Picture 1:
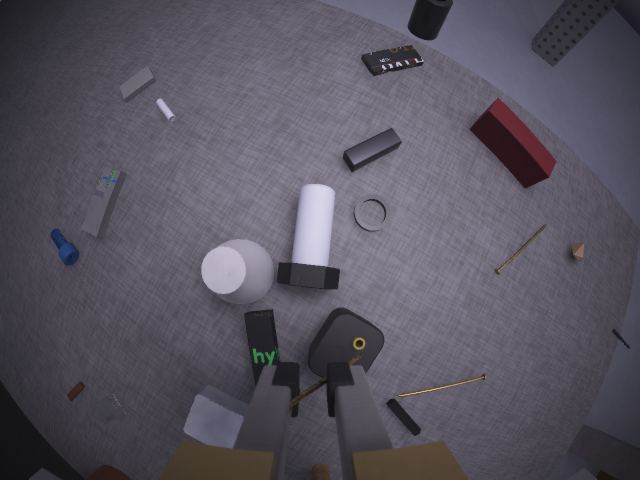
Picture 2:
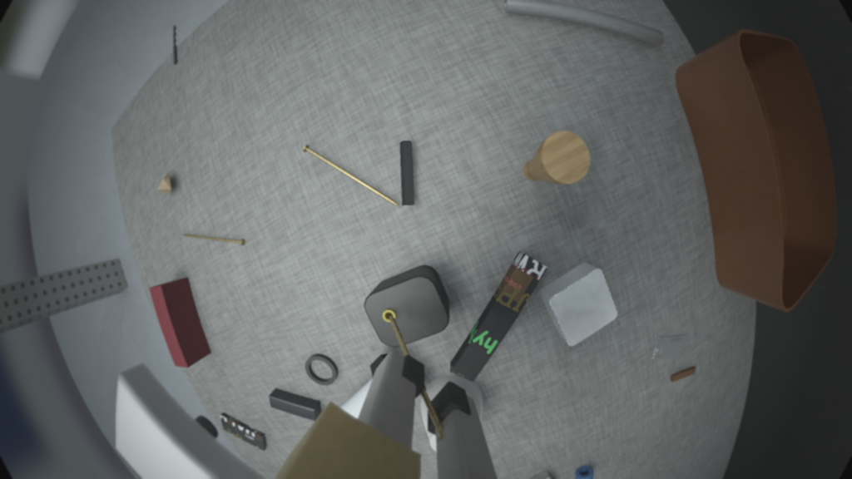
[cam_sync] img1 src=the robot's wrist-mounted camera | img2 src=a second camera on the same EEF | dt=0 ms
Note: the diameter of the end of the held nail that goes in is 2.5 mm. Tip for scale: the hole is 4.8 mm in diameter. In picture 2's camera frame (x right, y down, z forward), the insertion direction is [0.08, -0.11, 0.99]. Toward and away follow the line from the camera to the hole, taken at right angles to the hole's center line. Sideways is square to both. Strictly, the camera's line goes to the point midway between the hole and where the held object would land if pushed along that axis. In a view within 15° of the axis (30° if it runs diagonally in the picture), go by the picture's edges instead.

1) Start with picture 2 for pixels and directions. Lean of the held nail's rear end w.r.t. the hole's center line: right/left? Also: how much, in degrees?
Right, 29°
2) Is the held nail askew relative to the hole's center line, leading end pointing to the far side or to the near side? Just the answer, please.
Near side
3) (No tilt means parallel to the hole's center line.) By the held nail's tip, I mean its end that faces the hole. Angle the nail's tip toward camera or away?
away
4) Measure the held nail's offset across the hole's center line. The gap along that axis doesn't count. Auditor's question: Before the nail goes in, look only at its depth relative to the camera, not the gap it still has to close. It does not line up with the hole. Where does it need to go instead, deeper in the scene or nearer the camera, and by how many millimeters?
Deeper in the scene, 4.6 mm
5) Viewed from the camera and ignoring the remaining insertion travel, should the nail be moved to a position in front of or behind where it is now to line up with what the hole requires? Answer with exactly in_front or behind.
behind
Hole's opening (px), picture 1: [359, 343]
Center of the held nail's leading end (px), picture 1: [361, 354]
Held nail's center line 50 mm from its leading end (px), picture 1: [321, 382]
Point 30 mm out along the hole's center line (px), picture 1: [368, 357]
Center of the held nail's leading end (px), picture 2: [390, 314]
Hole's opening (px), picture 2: [388, 316]
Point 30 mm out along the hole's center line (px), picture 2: [376, 338]
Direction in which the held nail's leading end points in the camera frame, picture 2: [-0.33, -0.38, 0.87]
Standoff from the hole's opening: 7.6 mm
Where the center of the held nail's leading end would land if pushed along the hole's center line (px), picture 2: [393, 309]
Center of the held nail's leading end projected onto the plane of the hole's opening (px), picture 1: [359, 351]
